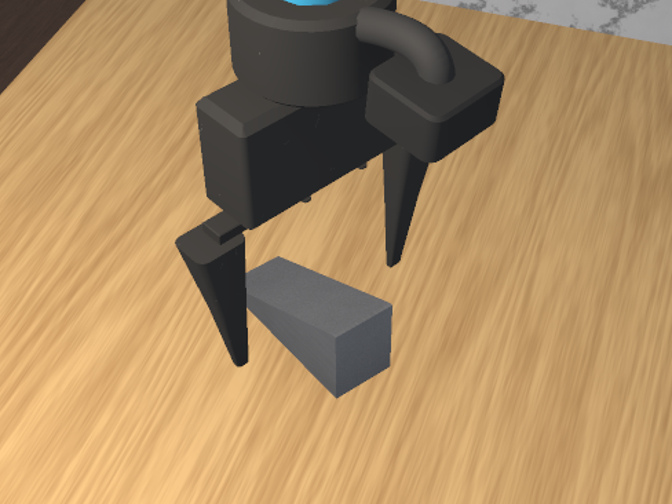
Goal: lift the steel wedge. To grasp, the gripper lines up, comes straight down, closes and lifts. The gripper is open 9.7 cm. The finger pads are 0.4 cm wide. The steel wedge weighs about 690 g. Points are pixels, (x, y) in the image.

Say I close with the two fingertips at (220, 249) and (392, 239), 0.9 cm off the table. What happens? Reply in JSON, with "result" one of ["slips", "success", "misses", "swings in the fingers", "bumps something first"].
{"result": "misses"}
